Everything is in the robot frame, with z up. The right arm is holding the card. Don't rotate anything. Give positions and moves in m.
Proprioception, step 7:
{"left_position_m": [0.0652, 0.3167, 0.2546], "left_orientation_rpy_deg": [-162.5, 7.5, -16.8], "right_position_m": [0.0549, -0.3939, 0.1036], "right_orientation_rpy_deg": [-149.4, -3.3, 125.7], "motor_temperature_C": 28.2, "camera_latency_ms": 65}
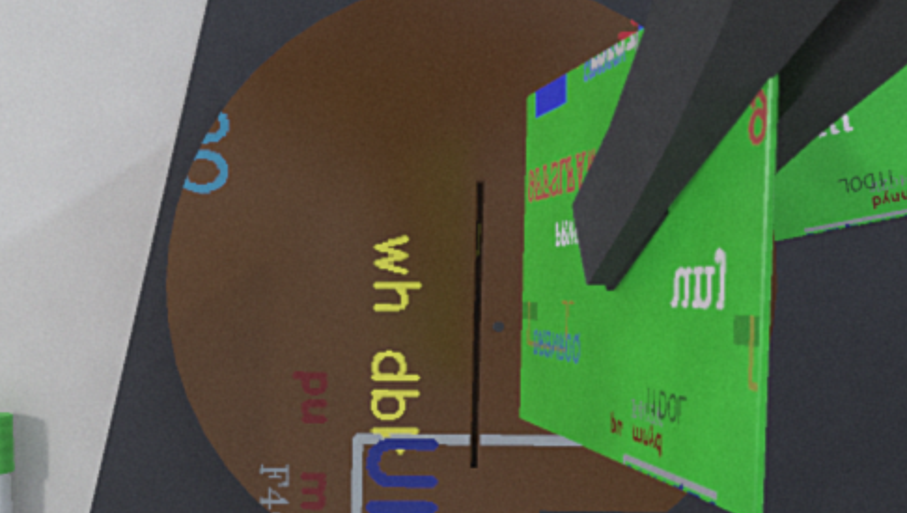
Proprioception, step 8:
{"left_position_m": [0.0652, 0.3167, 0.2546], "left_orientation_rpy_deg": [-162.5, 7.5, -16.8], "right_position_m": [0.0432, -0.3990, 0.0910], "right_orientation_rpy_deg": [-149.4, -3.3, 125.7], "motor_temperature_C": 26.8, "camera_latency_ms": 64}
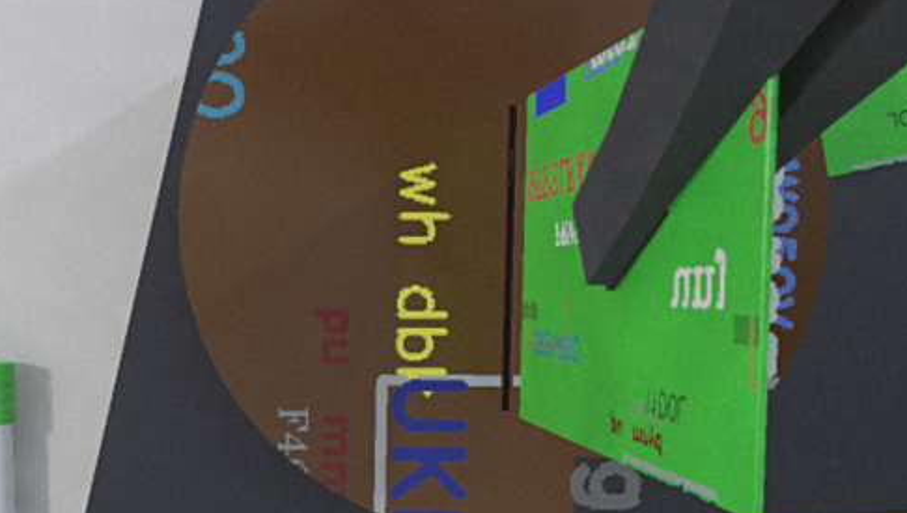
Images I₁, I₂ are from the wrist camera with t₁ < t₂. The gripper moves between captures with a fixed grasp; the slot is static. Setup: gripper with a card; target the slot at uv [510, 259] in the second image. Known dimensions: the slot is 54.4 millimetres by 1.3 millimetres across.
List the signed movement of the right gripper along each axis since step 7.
[-0.0117, -0.0051, -0.0126]
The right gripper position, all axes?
[0.0432, -0.3990, 0.0910]
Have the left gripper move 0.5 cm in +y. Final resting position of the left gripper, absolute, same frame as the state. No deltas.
[0.0652, 0.3217, 0.2546]
